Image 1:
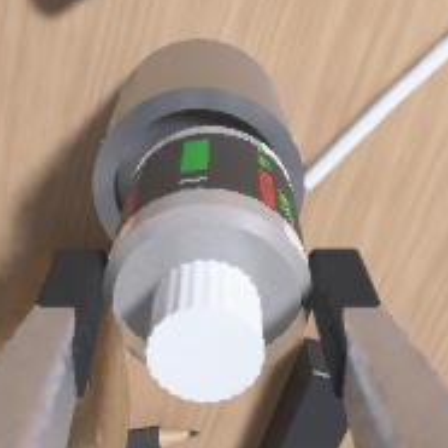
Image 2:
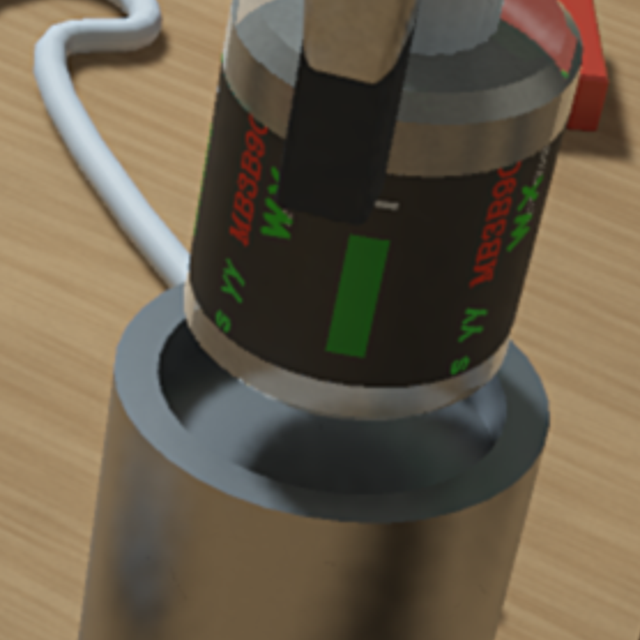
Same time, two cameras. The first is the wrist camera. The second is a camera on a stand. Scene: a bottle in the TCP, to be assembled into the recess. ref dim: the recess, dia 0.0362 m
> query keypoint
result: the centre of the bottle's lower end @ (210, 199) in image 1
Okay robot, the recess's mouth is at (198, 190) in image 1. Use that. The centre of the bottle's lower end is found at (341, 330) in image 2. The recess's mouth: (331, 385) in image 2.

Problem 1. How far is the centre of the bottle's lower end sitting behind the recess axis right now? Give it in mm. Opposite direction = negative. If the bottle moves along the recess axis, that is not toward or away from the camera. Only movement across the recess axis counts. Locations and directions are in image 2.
2

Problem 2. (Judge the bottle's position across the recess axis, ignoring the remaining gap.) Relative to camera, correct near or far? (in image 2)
Near

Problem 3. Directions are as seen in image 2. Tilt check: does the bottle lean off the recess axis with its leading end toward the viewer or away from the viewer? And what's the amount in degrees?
Away, 2 degrees

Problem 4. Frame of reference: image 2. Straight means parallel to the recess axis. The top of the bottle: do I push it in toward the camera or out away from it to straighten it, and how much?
Out away from the camera, 2 degrees
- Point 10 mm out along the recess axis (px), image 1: (198, 211)
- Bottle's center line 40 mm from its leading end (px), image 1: (206, 314)
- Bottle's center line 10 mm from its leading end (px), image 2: (358, 250)
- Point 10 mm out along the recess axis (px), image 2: (346, 305)
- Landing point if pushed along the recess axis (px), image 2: (333, 371)
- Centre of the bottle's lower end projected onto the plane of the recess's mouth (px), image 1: (210, 189)

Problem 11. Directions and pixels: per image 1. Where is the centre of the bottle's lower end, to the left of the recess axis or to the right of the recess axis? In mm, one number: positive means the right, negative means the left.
2

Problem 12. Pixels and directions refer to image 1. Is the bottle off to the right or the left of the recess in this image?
The right
